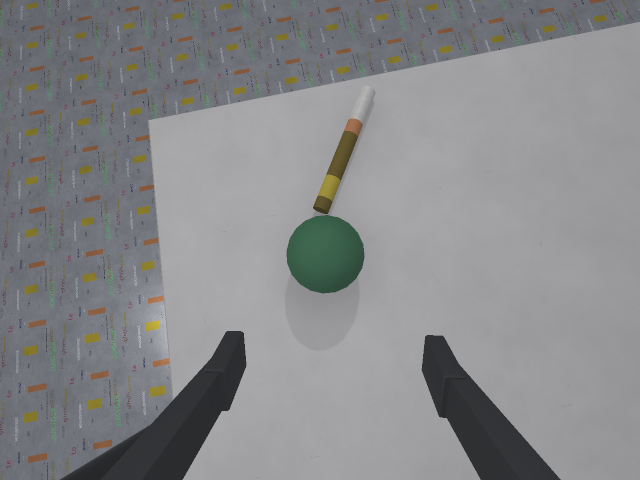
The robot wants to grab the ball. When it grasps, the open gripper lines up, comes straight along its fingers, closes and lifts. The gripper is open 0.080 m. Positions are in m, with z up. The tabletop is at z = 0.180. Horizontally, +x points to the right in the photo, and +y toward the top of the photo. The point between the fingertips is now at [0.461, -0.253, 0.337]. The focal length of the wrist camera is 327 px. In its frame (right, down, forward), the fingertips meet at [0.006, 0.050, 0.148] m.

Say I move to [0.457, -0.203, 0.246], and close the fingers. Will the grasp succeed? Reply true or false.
false

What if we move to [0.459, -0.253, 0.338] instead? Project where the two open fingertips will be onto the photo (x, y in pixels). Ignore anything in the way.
[241, 349] and [419, 353]

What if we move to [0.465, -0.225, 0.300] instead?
[270, 291] and [408, 293]

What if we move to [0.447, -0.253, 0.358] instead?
[195, 354] and [400, 359]

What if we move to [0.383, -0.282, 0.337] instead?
[68, 416] and [245, 422]

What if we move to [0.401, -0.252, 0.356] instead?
[85, 349] and [281, 354]

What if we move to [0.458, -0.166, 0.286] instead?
[267, 204] and [388, 204]

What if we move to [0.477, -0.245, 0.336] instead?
[281, 330] and [457, 334]

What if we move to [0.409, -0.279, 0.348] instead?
[111, 416] and [304, 423]
